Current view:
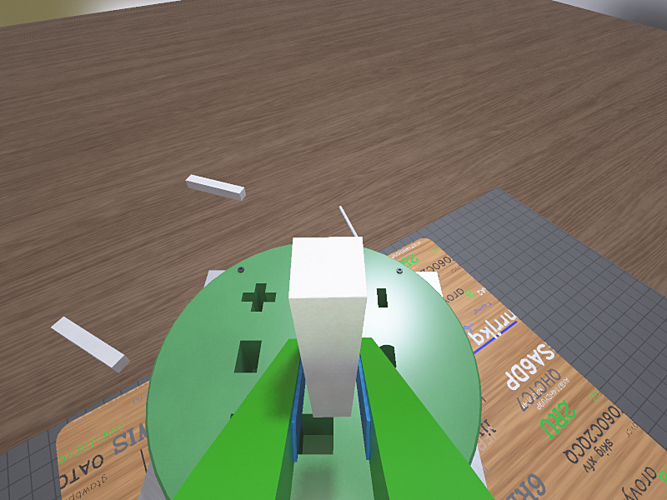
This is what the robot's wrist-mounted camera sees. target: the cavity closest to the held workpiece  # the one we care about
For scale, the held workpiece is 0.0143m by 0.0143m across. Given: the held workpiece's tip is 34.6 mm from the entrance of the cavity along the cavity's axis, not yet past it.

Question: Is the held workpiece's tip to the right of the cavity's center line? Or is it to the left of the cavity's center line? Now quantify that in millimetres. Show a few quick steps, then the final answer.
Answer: Bottom at (331, 397), cavity at (315, 433)
Gap along the axis ≈ 34.6 mm
Pushed straight in, it lands at (332, 422)
Its miss has a component of 16.8 px to the right
Scale that way ≈ 2.15 px/mm
Offset = 16.8 / 2.15 = 7.8 mm
=> 7.8 mm right

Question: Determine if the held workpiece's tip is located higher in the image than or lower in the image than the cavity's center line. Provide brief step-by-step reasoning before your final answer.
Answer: Bottom at (331, 397), cavity at (315, 433)
Gap along the axis ≈ 34.6 mm
Pushed straight in, it lands at (332, 422)
Its miss has a component of 11.1 px toward the top of the picture
Scale that way ≈ 2.35 px/mm
Offset = 11.1 / 2.35 = 4.7 mm
=> Higher

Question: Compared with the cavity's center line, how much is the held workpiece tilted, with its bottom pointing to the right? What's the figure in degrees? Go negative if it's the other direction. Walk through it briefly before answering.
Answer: Bottom at (331, 397)
50 mm back along its center line: (330, 347)
If it were straight, that would be at (331, 338)
The difference has a component of 0.7 px to the left
At about 3.5 px/mm, that's 0.7 / 3.5 = 0.2 mm
Its upper end leans asin(0.2 / 50) = 0° that way
=> 0

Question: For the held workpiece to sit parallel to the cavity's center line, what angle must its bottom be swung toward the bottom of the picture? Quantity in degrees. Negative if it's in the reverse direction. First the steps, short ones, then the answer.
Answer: Bottom at (331, 397)
50 mm back along its center line: (330, 347)
If it were straight, that would be at (331, 338)
The difference has a component of 8.4 px toward the bottom of the picture
At about 3.26 px/mm, that's 8.4 / 3.26 = 2.6 mm
Its upper end leans asin(2.6 / 50) = 3° that way, so its bottom points toward the top of the picture
=> 3

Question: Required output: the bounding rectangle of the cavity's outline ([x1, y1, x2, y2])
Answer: [295, 413, 333, 454]

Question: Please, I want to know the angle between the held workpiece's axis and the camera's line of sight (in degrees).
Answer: 15

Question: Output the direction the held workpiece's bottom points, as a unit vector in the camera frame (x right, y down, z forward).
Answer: [-0.01, 0.62, 0.78]

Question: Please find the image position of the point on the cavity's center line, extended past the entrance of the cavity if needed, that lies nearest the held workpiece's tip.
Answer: (311, 409)
